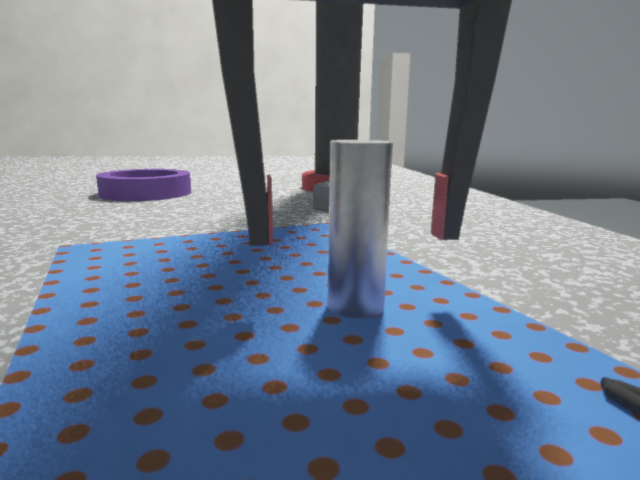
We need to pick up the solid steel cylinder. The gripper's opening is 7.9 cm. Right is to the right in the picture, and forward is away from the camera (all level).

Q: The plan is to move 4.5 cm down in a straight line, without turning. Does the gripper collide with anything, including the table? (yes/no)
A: yes
